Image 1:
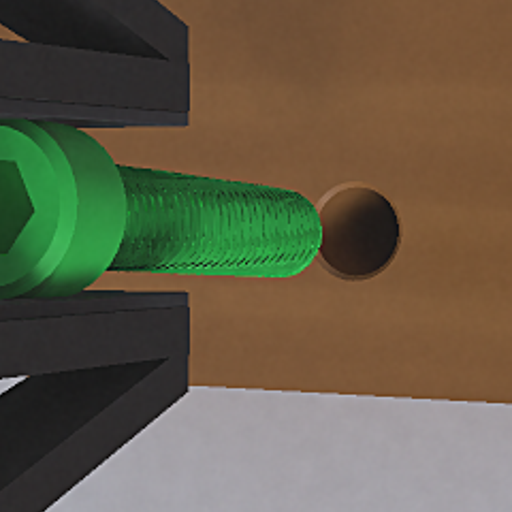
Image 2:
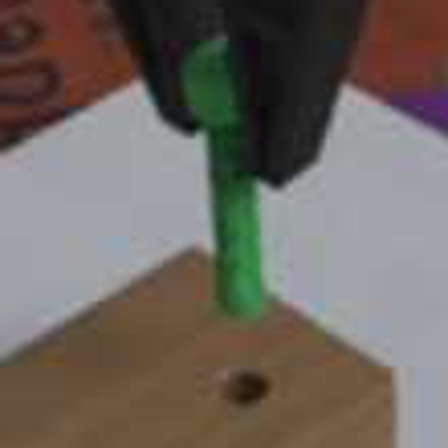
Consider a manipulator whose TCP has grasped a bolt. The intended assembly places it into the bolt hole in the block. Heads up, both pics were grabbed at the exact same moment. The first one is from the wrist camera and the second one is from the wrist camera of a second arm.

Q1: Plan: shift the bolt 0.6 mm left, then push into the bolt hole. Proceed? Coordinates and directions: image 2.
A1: Yes. It's already straight, so go ahead.
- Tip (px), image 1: [282, 233]
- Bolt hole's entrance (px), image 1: [355, 231]
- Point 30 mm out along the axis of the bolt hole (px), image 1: [116, 206]
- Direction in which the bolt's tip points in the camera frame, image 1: [0.25, 0.05, 0.97]
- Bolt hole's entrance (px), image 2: [242, 386]
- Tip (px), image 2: [241, 303]
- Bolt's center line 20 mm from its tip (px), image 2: [230, 146]
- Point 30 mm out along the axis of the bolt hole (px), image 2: [225, 157]
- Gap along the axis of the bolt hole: 11.5 mm
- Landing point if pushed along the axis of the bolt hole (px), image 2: [247, 387]
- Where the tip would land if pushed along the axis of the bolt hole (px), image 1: [359, 240]
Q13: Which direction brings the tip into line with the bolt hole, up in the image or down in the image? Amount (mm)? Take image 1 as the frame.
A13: 0.5 mm up
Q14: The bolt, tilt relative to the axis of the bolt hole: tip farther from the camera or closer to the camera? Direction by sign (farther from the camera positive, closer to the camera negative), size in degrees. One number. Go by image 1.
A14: 0.0
